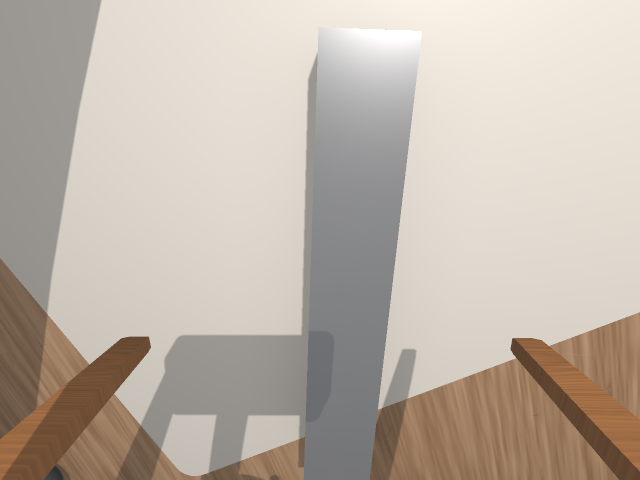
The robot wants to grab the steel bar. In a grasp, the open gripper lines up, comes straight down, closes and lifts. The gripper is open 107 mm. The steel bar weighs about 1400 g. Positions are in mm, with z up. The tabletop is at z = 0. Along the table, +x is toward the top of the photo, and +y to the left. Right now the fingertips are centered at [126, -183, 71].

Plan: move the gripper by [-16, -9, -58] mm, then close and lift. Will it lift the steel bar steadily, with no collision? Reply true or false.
true
